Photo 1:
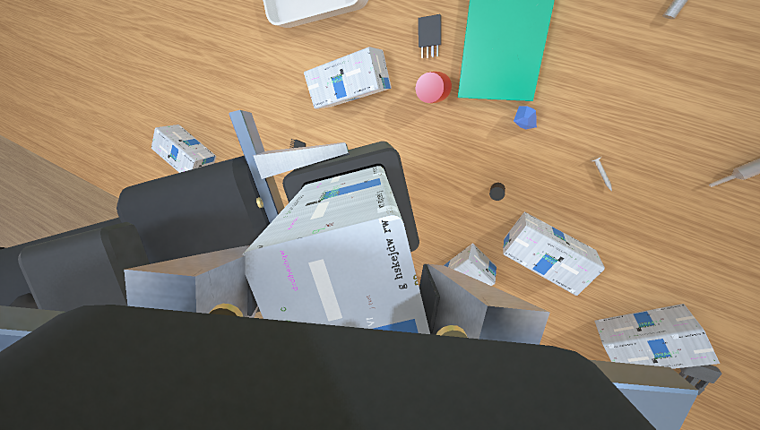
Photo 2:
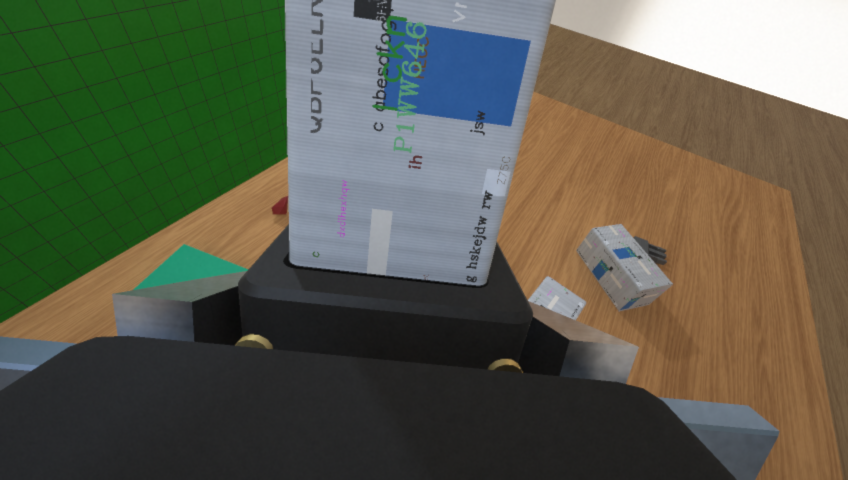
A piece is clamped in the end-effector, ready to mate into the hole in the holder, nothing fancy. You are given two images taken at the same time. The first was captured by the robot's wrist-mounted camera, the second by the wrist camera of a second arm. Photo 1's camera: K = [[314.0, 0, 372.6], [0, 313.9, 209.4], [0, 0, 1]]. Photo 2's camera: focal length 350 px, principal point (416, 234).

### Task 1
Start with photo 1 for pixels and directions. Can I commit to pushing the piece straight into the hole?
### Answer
Yes. It's lined up and straight, so guide it straight in.
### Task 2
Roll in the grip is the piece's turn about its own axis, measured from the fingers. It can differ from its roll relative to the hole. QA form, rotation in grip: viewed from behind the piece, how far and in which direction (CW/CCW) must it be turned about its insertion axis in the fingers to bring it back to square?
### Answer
22° CW
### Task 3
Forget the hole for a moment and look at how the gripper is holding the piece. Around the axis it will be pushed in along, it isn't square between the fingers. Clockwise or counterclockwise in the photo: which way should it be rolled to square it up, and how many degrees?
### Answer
clockwise, 22 degrees
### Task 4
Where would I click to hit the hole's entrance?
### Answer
(352, 213)
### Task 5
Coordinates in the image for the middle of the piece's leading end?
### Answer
(353, 214)
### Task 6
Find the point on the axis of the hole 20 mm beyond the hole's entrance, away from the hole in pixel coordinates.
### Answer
(351, 226)
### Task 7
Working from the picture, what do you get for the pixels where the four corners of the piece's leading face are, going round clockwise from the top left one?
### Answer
(301, 185), (382, 164), (401, 241), (325, 259)
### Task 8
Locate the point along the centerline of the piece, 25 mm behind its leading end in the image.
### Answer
(350, 232)
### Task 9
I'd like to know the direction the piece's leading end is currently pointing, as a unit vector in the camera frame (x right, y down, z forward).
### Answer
[-0.02, -0.28, 0.96]
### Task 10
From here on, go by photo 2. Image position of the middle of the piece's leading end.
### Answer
(394, 234)
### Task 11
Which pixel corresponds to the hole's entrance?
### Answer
(392, 235)
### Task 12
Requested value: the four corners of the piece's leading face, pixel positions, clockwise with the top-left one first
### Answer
(330, 199), (463, 215), (488, 286), (285, 264)
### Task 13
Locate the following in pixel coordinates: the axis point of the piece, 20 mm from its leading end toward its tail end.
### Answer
(403, 151)
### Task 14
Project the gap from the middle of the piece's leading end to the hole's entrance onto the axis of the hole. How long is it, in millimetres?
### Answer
0 mm
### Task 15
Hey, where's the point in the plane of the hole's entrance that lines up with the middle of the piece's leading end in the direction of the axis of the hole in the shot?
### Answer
(394, 235)
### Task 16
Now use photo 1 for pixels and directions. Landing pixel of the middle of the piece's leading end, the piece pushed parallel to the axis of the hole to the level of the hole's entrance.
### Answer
(353, 214)
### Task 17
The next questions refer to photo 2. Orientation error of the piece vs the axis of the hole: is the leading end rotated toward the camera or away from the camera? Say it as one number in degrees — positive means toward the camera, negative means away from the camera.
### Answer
0
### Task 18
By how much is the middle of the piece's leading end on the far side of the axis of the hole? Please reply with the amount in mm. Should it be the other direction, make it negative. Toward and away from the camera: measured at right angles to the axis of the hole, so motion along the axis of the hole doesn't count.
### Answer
0
